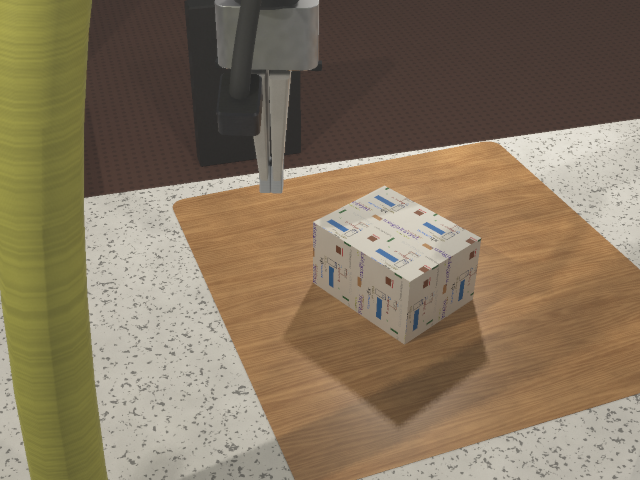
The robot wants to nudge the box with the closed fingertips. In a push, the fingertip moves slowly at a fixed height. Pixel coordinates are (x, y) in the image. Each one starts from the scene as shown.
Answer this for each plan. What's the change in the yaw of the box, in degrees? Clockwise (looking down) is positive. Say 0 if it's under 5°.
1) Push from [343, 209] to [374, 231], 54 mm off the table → 0
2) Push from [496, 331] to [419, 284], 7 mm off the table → -22
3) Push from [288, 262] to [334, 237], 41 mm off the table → 22
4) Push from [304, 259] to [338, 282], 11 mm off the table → -19
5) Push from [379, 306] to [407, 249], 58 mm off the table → -28
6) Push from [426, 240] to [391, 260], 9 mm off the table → -20
